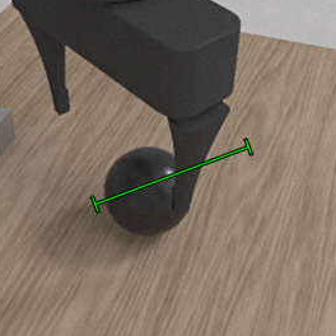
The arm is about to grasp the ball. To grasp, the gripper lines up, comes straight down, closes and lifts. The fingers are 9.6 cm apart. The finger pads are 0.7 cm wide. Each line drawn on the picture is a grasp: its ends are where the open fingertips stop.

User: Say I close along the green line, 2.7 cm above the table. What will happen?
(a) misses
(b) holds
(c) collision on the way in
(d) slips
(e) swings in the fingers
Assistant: b
